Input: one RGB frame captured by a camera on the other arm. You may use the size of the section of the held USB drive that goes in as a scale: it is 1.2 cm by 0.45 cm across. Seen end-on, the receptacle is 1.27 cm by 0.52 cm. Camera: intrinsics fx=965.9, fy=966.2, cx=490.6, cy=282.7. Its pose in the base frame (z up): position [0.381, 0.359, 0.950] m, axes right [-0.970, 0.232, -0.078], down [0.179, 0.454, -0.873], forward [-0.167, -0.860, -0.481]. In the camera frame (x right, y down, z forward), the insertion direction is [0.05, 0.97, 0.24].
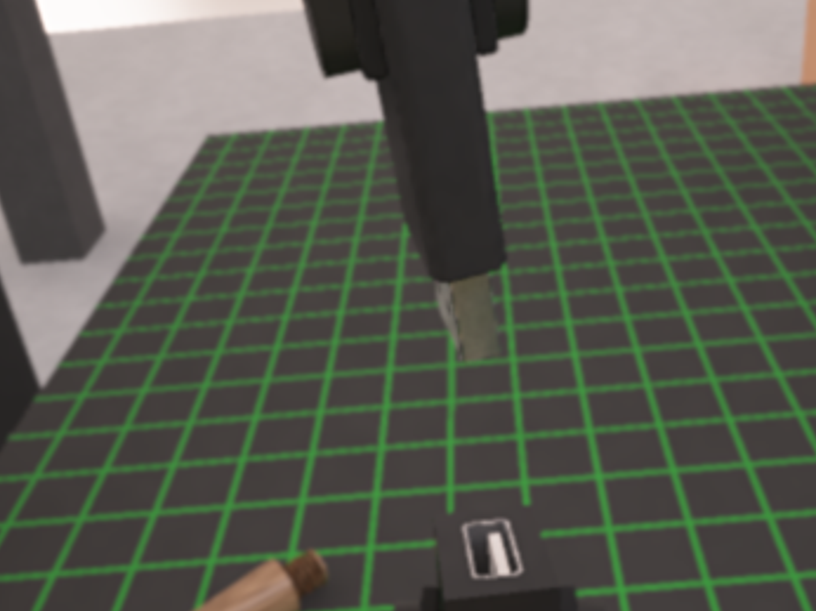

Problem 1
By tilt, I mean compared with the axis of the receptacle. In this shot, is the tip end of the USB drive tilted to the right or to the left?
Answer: It's tilted to the right.
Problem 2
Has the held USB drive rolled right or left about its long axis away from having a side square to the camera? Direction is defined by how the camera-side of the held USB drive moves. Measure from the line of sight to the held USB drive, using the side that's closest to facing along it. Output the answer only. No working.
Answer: Right
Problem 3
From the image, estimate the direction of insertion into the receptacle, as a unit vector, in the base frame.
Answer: [0.08, 0.24, -0.97]
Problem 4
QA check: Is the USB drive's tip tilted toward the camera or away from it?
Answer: The tip is tilted 18° away from the camera.
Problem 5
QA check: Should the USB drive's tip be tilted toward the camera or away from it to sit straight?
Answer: The tip should be tilted 18° toward the camera.
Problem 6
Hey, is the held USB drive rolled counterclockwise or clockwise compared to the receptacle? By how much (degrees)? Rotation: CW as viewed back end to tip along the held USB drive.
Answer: Counterclockwise, 7°
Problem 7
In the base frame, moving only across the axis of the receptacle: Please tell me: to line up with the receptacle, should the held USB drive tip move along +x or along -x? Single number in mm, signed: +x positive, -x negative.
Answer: -0.9
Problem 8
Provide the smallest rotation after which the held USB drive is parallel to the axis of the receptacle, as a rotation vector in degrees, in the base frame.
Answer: [16, -8, -1]
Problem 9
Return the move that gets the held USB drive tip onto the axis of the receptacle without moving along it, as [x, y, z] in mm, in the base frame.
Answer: [-0.9, 0.8, 0.1]
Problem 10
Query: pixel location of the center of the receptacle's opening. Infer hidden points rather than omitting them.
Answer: (491, 547)
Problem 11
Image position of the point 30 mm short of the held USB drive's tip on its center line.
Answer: (426, 86)
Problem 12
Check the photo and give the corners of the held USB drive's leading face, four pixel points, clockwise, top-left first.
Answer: (439, 310), (475, 301), (502, 354), (463, 365)
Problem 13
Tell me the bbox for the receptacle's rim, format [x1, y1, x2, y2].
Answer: [465, 521, 520, 577]
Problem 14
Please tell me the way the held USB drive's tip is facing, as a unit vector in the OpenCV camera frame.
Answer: [0.13, 0.84, 0.52]
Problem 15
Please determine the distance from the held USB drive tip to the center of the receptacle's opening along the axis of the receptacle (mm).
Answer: 27.5 mm
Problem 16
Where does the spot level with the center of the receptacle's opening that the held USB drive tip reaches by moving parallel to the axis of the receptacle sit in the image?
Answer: (482, 545)
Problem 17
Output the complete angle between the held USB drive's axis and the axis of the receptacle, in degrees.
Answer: 18°
